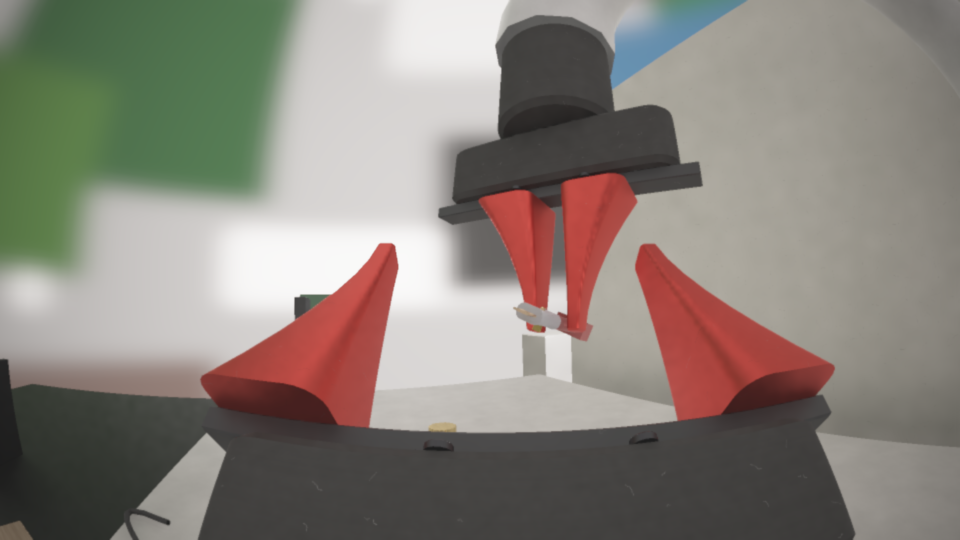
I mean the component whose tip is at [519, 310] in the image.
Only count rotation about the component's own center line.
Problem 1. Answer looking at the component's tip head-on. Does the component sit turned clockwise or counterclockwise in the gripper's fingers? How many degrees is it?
clockwise, 23 degrees
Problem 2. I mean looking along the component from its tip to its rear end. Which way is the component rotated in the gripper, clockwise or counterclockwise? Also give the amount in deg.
clockwise, 23 degrees
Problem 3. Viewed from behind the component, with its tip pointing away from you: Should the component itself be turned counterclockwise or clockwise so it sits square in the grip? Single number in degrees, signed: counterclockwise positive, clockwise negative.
-23
